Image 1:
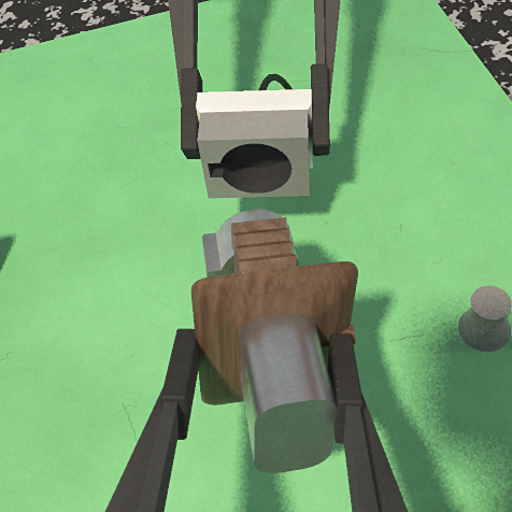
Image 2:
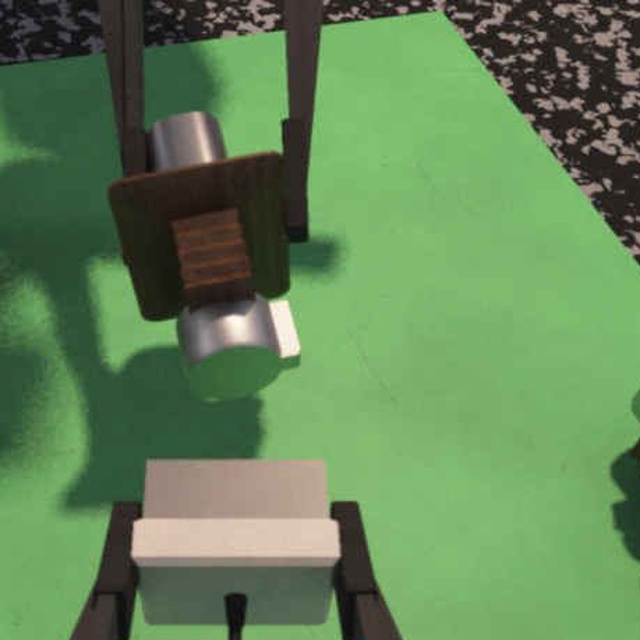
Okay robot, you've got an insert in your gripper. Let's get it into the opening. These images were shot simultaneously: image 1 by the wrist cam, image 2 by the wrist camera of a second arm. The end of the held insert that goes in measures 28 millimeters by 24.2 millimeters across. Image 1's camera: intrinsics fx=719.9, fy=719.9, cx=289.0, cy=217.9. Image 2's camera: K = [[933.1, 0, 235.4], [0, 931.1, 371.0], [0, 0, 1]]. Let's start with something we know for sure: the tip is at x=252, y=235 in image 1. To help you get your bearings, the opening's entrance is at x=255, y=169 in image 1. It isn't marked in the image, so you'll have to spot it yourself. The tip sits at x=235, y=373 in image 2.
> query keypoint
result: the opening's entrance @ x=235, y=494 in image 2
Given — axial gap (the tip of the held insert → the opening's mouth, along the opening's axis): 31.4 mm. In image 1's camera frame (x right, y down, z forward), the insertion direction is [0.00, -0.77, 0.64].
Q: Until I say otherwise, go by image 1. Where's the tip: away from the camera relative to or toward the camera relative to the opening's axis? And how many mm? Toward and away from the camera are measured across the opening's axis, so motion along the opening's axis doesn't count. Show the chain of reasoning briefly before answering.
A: Image 1: tip at x=252, y=235, opening at x=255, y=169
Image 2: tip at x=235, y=373, opening at x=235, y=494
Let g be the gap along the axis, d the offset away from image 1's camera, and s the offset to the right in image 1
s ≈ -0.3 mm
In image 1 it looks 20.9 mm out along the axis: 0.72 g + 0.69 d = 20.9
In image 2 it looks 28.7 mm out along the axis: 0.87 g - 0.49 d - 0.05 s = 28.7
Solving: g = 31.5 mm, d = -2.6 mm
So: Toward, 2.6 mm

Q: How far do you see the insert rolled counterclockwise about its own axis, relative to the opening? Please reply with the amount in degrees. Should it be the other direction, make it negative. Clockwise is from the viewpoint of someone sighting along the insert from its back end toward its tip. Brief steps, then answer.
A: Across its tip, its midline runs from x=210, y=239 to x=293, y=230
Matched to the opening, that would run from x=210, y=242 to x=293, y=228
So it's rolled about 5° clockwise
So: -5

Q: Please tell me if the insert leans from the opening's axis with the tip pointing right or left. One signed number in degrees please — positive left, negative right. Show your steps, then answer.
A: Tip at x=252, y=235
50 mm back along its center line: x=280, y=367
If it were straight, that would be at x=246, y=379
The difference has a component of 32.6 px right
At about 3.69 px/mm, that's 32.6 / 3.69 = 8.8 mm
Its back end leans asin(8.8 / 50) = 10° that way, so its tip points left
So: 10

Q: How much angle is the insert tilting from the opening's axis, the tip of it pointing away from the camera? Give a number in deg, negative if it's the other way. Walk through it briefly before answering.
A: If it were straight, the insert would be seen about 52° from end-on
It's seen about 47° from end-on
Its back end leans 52 - 47 = 5° toward the camera, so its tip points away from the camera
So: 5
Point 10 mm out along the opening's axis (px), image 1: x=254, y=190
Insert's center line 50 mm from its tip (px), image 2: x=200, y=217
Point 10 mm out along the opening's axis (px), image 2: x=235, y=455
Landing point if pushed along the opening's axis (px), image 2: x=235, y=488
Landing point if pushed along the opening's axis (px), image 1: x=255, y=164

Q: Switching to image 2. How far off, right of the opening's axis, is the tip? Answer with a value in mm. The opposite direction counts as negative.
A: 0.0

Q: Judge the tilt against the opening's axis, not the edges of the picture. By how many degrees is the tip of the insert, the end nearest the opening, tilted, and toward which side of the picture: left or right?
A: 11° to the right

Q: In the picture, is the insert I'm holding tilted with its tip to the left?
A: No

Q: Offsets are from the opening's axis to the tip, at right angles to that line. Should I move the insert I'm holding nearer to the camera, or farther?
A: I should move it farther.

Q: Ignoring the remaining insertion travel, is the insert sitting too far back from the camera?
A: No.
